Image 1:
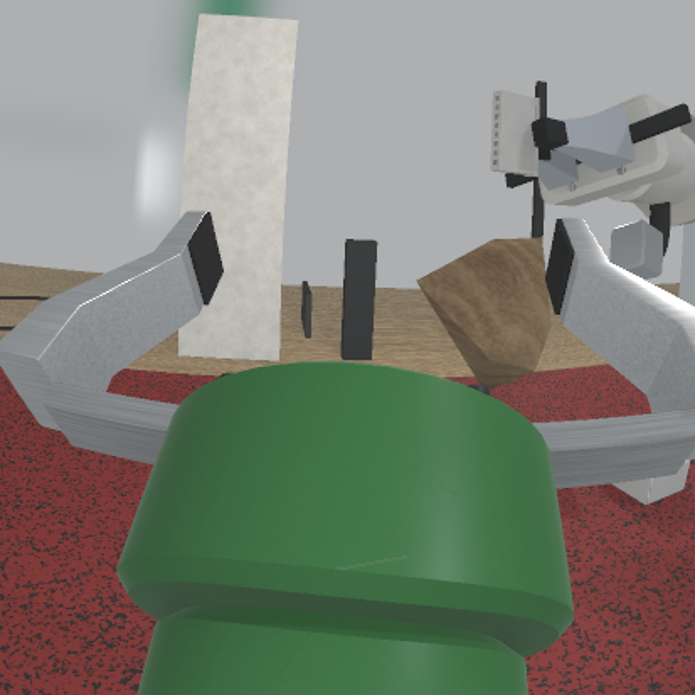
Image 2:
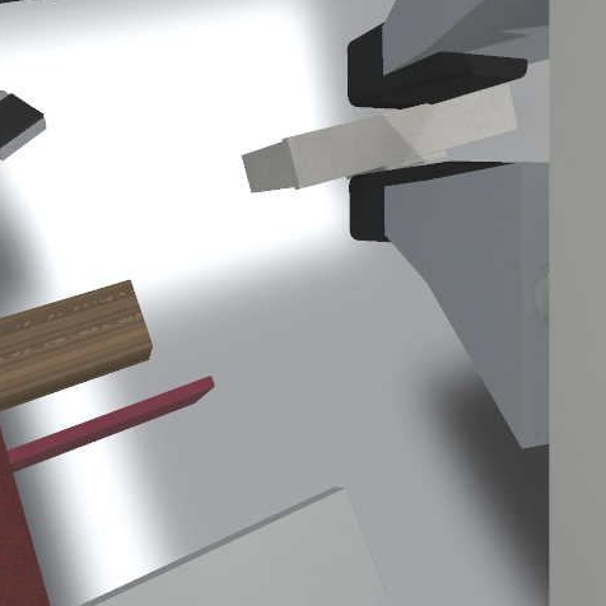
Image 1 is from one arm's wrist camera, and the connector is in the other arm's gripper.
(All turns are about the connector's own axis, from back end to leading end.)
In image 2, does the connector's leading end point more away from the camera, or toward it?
away
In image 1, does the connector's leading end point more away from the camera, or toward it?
toward
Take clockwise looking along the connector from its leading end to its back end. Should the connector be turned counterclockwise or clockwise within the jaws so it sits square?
counterclockwise
